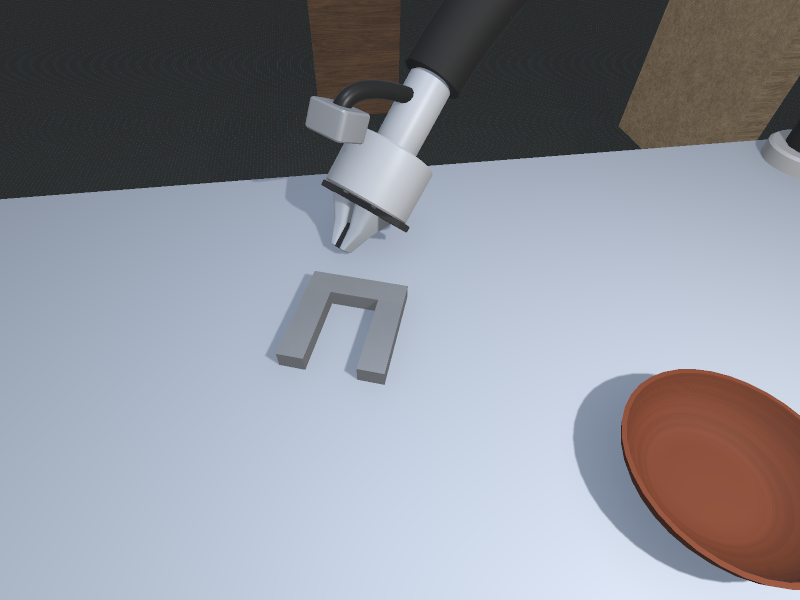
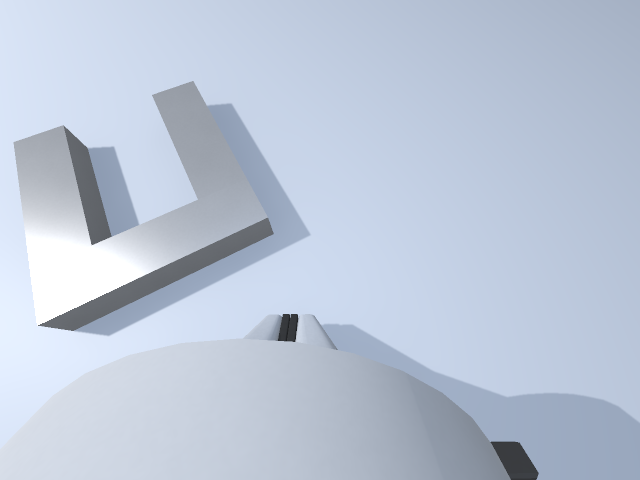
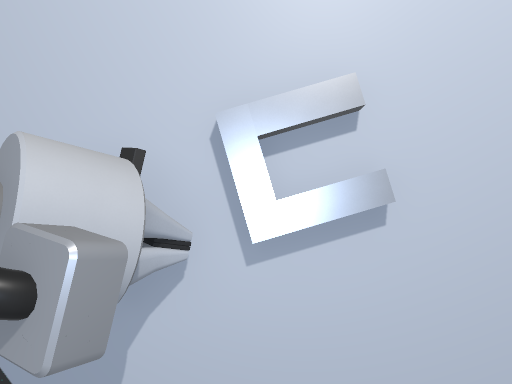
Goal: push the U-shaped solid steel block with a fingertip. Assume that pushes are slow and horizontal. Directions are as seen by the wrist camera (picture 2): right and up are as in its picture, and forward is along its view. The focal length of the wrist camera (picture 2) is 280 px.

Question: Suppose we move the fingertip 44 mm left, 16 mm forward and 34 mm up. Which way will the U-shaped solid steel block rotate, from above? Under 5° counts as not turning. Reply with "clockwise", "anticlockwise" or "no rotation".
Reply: no rotation

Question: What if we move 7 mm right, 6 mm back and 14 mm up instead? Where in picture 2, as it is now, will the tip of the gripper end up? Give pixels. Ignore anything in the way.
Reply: [312, 290]
